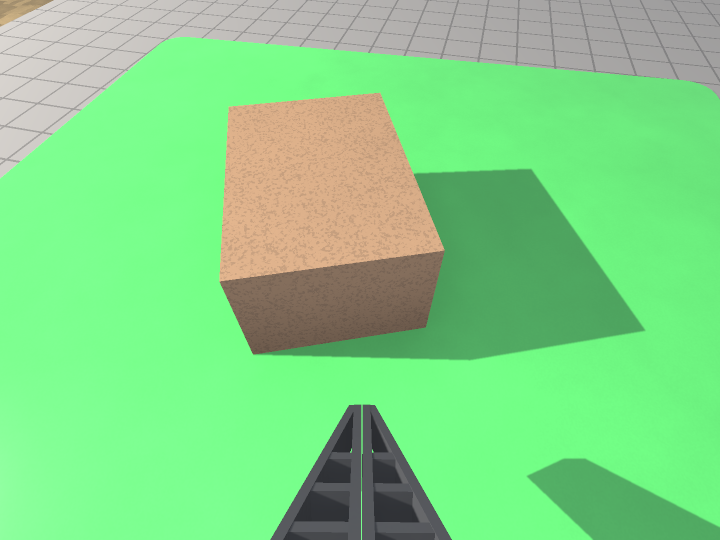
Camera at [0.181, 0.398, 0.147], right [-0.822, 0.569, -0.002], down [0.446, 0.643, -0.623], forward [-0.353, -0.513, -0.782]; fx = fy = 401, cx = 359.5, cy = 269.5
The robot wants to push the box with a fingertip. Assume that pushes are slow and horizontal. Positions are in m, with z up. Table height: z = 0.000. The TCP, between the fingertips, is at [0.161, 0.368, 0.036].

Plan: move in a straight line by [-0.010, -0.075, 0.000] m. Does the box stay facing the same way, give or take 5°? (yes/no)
no
